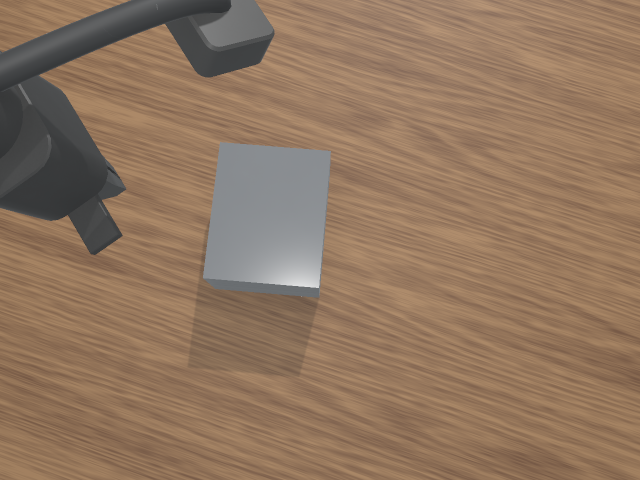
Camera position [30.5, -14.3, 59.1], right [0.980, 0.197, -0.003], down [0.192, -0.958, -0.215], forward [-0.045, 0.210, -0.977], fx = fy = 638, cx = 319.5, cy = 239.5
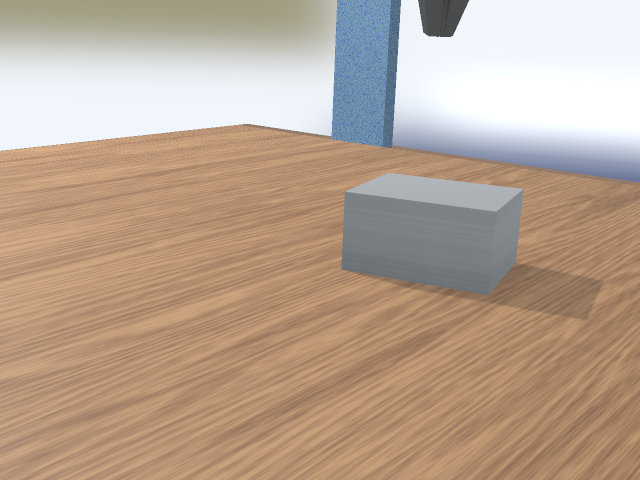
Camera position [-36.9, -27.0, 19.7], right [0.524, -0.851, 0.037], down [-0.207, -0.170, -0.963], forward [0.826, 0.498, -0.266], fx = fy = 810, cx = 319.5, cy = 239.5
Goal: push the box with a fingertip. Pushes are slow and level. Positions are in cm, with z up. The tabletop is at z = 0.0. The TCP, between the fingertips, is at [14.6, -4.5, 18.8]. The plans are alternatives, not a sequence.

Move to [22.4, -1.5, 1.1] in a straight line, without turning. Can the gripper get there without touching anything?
No

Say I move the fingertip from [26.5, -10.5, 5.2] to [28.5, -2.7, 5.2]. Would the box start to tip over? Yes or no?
No

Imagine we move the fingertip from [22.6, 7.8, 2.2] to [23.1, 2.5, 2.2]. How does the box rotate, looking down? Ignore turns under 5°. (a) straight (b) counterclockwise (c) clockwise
a

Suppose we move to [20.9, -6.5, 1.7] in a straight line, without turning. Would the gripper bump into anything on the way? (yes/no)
yes

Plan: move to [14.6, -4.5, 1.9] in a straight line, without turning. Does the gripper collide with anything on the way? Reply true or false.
false

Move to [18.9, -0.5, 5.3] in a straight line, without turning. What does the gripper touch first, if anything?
The box
